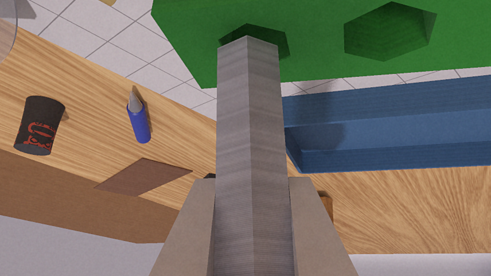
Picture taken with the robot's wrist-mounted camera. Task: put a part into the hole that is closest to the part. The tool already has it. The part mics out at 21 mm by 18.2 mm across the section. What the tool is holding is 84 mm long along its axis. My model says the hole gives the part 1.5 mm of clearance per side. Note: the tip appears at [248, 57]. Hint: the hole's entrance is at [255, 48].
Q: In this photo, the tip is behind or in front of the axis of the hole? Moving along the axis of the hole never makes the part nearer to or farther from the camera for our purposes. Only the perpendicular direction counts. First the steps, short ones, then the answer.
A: Tip at [248, 57], hole at [255, 48]
Gap along the axis ≈ 5.6 mm
Pushed straight in, it lands at [249, 43]
Its miss has a component of 4.6 px toward the viewer
Scale that way ≈ 1.87 px/mm
Offset = 4.6 / 1.87 = 2.5 mm
=> in front

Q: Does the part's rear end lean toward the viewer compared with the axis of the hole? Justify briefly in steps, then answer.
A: Tip at [248, 57]
50 mm back along its center line: [253, 215]
If it were straight, that would be at [238, 218]
The difference has a component of 2.7 px toward the viewer
At about 0.78 px/mm, that's 2.7 / 0.78 = 3.5 mm
Its rear end leans asin(3.5 / 50) = 4° that way, so its tip points away from the viewer
=> yes

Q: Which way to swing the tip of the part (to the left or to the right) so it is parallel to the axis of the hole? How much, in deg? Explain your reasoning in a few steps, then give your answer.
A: Tip at [248, 57]
50 mm back along its center line: [253, 215]
If it were straight, that would be at [238, 218]
The difference has a component of 14.7 px to the right
At about 3.89 px/mm, that's 14.7 / 3.89 = 3.8 mm
Its rear end leans asin(3.8 / 50) = 4° that way, so its tip points to the left
=> right, 4 deg

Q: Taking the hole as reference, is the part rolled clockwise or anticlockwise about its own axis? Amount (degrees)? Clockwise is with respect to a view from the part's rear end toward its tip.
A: clockwise, 12 deg
